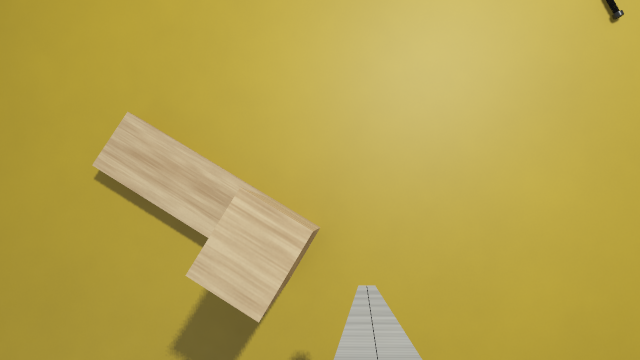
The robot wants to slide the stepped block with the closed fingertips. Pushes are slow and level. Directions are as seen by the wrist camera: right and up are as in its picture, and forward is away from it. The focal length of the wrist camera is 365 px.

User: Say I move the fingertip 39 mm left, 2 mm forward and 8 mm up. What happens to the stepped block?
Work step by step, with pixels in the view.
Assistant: The push goes from [365, 301] to [242, 273].
In the view, it goes mostly left.
The center of mass is at [237, 222]. Projected to the push's height, it's at [208, 222].
The push's line passes below the center of mass.
Pushing left, below the center of mass, turns it clockwise.
Answer: It slides, and turns clockwise by about 5° (seen from above).

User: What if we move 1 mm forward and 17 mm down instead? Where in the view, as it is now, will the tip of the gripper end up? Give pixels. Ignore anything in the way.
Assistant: [365, 352]

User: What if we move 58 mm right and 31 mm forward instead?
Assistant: [501, 275]

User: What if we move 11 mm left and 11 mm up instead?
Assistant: [331, 265]

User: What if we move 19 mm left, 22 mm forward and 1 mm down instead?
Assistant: [307, 284]
